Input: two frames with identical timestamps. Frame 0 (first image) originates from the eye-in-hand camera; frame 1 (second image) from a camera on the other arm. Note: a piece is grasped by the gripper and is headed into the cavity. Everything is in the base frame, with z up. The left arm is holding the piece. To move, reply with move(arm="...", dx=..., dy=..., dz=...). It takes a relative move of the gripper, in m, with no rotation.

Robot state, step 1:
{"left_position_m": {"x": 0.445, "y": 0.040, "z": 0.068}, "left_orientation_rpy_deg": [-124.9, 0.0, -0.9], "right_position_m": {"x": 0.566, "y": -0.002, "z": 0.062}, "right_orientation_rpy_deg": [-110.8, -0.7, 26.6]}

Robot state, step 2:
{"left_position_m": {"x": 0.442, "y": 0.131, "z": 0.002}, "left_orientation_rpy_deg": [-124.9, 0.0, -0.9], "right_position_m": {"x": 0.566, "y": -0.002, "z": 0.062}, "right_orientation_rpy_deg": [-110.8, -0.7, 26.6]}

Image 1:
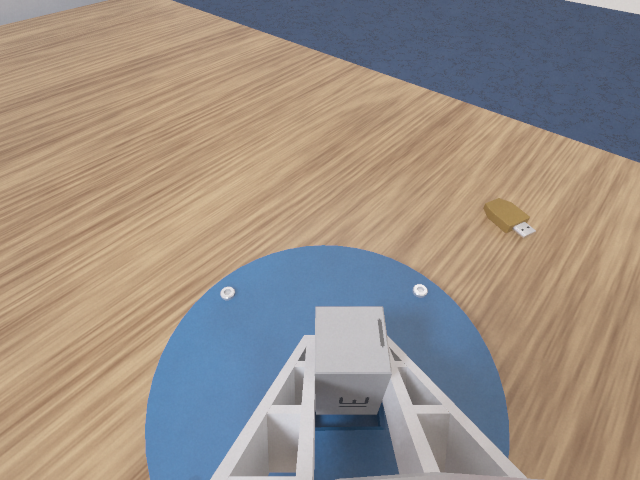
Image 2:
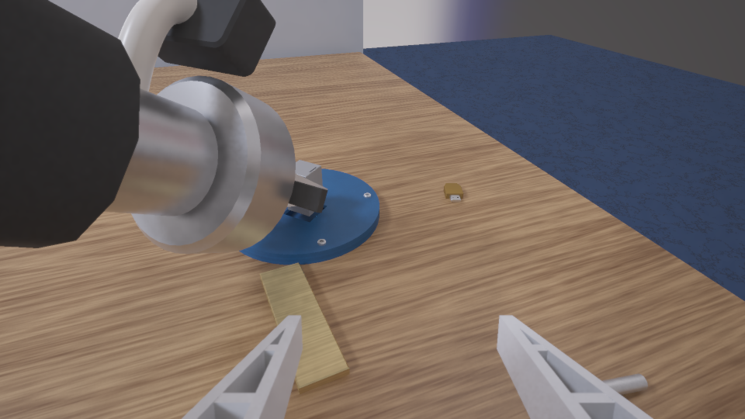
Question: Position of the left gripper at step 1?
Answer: {"x": 0.445, "y": 0.040, "z": 0.068}
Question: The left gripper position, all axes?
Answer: {"x": 0.442, "y": 0.131, "z": 0.002}
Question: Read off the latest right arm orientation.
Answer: [-110.8, -0.7, 26.6]
